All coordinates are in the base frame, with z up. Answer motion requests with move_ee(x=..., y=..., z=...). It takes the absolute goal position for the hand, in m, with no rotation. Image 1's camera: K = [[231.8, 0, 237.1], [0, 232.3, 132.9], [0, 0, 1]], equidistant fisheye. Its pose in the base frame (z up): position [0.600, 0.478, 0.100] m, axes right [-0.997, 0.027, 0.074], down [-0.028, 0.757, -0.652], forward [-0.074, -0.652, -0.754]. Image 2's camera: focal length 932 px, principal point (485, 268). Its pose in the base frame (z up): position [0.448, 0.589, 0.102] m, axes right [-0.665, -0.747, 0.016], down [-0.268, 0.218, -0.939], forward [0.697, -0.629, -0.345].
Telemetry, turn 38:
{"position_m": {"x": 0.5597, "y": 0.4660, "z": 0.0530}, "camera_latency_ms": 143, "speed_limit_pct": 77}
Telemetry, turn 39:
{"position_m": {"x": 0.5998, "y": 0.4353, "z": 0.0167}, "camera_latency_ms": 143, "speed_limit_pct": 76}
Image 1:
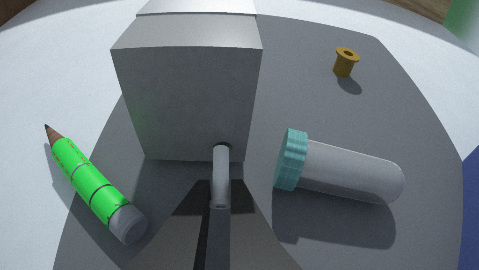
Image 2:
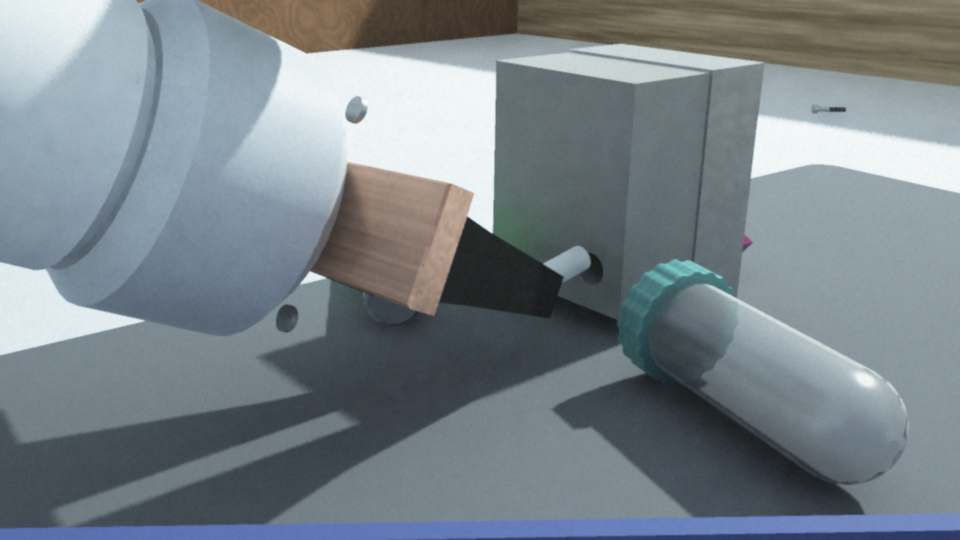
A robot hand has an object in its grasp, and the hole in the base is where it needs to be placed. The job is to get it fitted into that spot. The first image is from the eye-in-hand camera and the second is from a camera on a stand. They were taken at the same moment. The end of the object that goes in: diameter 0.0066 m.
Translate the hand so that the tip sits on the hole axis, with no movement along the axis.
move_ee(x=0.5990, y=0.4353, z=0.0132)
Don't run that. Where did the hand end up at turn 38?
{"x": 0.5597, "y": 0.4660, "z": 0.0530}
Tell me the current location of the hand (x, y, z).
{"x": 0.5998, "y": 0.4353, "z": 0.0167}
